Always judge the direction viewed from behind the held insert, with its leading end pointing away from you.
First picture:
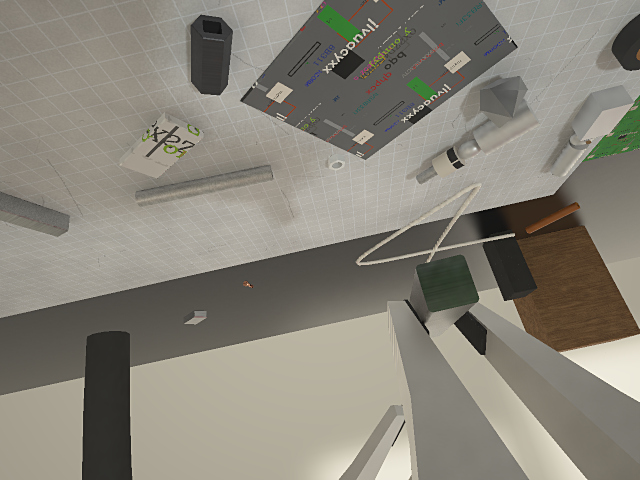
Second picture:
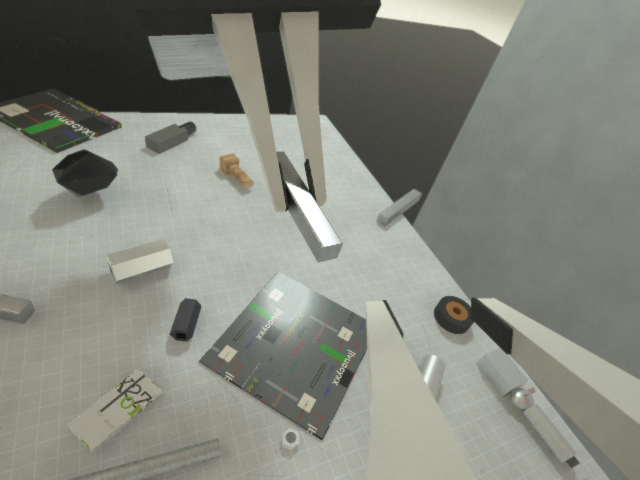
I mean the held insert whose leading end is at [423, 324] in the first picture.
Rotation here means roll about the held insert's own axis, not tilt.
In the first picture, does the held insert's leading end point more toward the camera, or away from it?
Away
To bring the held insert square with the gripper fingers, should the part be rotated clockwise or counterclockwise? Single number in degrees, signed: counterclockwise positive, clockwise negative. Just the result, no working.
-10
